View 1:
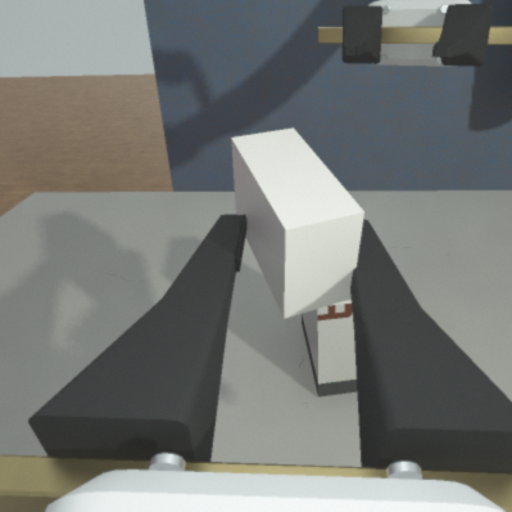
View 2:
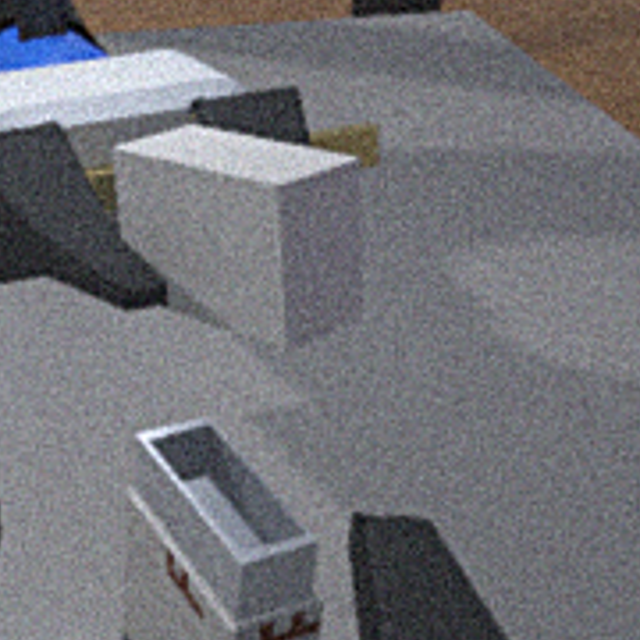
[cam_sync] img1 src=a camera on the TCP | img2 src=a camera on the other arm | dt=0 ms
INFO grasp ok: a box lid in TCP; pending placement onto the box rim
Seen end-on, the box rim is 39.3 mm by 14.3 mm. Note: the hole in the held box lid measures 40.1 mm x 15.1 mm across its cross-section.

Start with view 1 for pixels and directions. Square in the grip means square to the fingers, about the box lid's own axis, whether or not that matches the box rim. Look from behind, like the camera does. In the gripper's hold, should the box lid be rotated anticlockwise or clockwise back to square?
It should be rotated clockwise by 23 degrees.

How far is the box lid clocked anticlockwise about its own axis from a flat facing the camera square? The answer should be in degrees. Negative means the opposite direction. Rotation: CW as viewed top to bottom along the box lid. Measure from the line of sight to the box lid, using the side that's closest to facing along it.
22

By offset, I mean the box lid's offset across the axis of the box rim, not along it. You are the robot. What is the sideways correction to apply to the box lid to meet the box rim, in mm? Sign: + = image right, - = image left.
+13.9 mm

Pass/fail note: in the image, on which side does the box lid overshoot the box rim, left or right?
Left

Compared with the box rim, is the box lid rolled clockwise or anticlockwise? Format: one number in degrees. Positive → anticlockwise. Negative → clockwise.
14

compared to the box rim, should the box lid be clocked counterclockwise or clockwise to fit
clockwise

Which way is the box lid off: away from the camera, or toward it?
toward

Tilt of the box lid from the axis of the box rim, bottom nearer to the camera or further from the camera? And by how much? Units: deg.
11 deg further
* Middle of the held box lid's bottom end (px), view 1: (288, 254)
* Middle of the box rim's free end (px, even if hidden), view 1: (329, 240)
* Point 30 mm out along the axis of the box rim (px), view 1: (330, 164)
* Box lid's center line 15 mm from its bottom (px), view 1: (289, 214)
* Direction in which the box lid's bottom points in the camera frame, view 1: [-0.03, 0.81, 0.58]
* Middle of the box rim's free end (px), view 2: (223, 485)
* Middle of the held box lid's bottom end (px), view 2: (241, 307)
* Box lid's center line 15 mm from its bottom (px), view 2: (236, 229)
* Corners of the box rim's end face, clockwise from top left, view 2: (137, 434), (208, 416), (318, 541), (241, 564)
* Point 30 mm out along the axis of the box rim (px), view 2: (232, 333)
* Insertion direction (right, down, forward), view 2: [-0.03, 0.81, 0.59]
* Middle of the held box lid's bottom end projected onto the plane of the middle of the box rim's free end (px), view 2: (237, 373)
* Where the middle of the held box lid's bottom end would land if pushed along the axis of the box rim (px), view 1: (289, 294)

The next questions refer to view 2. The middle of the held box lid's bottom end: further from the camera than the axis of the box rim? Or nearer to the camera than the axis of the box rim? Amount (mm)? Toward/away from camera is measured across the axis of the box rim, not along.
35.8 mm further
